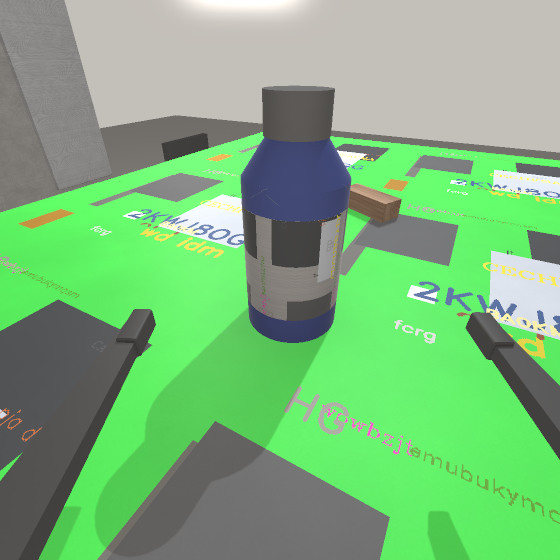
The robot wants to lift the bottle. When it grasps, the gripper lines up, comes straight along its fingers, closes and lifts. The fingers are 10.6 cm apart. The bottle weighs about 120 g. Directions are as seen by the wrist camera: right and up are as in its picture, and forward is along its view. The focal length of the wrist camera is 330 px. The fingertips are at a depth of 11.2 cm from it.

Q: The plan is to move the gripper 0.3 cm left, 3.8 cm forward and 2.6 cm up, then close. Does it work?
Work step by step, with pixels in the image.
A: Open fingertips: [178, 251] and [413, 253]
Their height above the table: 4.8 cm
Way in: clear.
The fingers overlap it by 0.9 cm from their tips.
They meet a corner or a slope.
That's too steep for friction to hold.
Answer: No.

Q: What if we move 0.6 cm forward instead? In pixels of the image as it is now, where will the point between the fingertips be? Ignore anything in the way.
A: [309, 316]

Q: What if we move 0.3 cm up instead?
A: [310, 309]

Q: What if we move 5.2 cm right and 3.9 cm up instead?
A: [462, 203]
